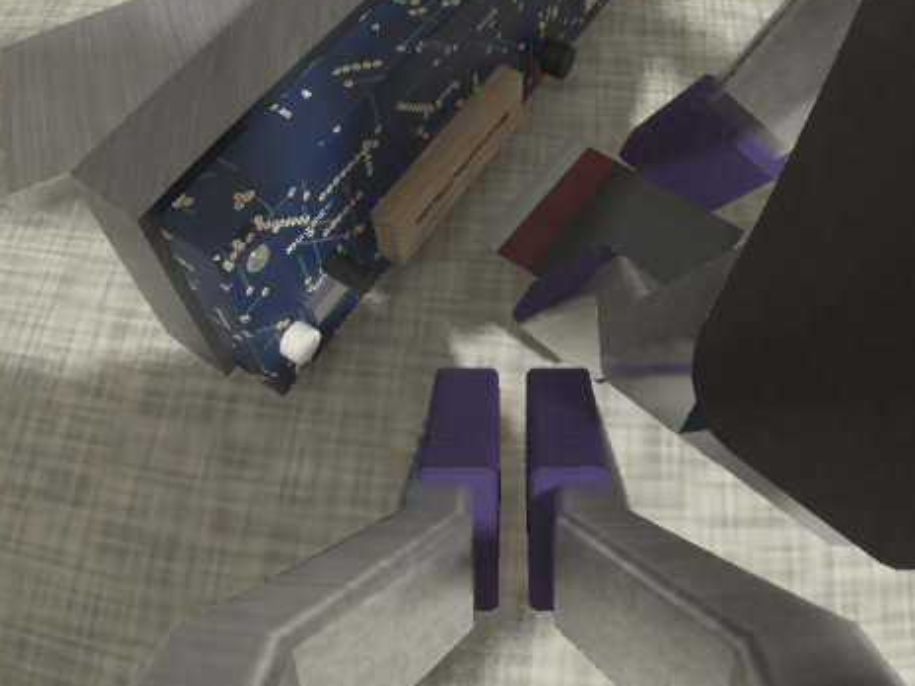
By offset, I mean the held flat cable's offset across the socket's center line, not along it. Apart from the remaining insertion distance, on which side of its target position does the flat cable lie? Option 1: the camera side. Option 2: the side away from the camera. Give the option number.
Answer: 1

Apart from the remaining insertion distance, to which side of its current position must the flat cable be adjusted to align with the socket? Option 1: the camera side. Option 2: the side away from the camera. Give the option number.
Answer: 2

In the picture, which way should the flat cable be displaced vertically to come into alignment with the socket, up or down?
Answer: Down

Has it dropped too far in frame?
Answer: No

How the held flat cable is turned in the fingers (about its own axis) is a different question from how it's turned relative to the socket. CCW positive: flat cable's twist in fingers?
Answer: -5°

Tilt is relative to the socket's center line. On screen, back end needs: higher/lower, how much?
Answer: Higher, 4°

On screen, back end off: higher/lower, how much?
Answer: Lower, 4°

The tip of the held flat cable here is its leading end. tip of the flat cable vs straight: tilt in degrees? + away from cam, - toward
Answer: +3°
